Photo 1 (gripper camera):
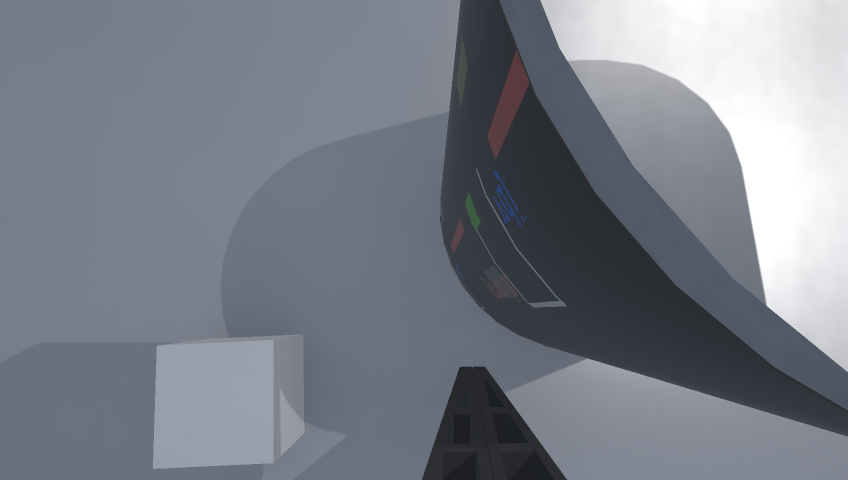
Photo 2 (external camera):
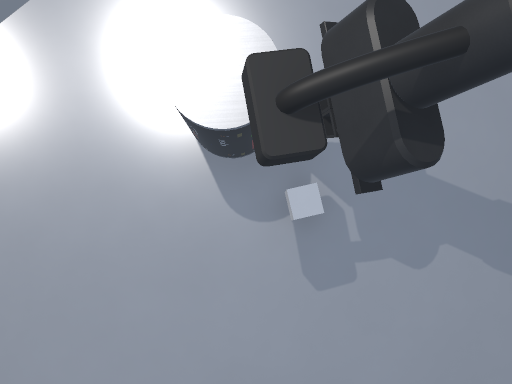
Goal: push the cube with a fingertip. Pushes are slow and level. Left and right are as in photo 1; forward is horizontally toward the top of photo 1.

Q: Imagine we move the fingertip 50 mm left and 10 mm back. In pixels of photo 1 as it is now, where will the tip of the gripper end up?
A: (260, 434)

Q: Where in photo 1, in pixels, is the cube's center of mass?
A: (237, 393)

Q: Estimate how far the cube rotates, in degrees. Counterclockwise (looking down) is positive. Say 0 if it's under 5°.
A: -32
